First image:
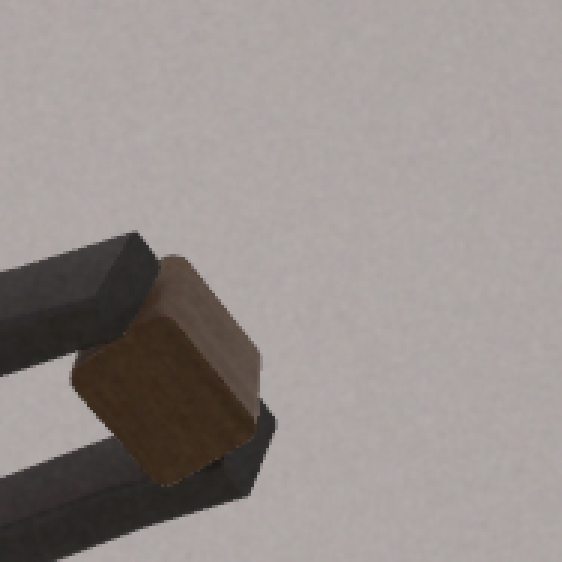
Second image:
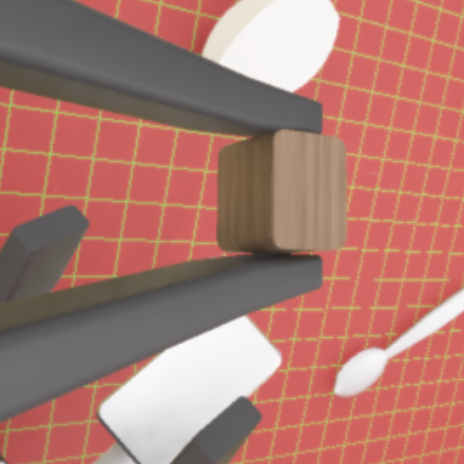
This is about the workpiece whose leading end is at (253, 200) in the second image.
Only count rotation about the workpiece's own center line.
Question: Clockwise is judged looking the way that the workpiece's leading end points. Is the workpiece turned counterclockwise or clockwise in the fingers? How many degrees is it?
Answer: 4° clockwise

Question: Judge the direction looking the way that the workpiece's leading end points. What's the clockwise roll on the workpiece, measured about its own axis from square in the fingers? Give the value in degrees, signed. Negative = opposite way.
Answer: +4

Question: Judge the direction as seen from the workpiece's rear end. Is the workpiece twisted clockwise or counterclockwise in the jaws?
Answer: clockwise

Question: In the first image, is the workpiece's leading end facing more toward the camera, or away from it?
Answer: toward
